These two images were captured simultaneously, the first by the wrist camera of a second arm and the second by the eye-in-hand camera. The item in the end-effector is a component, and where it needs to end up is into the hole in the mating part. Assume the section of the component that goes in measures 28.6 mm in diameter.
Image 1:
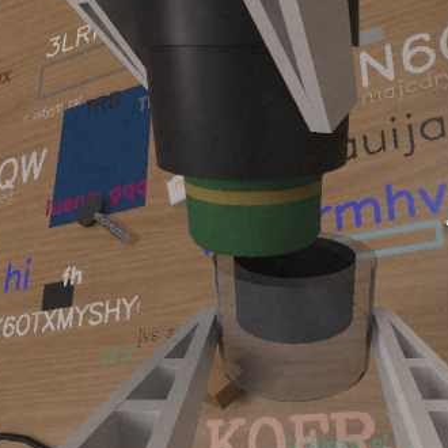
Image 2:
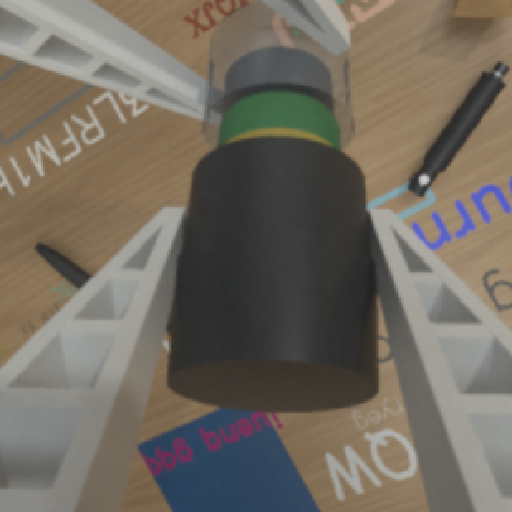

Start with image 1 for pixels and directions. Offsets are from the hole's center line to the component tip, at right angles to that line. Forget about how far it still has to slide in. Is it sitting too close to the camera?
Yes
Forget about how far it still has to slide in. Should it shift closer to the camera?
No
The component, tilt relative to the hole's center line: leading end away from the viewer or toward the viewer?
Away
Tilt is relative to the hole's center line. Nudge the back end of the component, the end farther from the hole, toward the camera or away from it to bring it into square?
Away from it
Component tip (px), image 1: (255, 233)
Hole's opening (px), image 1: (294, 254)
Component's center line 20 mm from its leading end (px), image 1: (252, 140)
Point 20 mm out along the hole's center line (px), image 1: (294, 171)
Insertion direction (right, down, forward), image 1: [0.00, 0.92, 0.40]
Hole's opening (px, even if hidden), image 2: (278, 132)
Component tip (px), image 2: (279, 129)
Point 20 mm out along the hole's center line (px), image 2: (277, 198)
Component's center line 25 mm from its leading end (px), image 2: (276, 222)
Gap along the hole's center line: 8.0 mm
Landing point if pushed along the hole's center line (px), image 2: (279, 103)
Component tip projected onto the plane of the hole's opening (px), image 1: (256, 267)
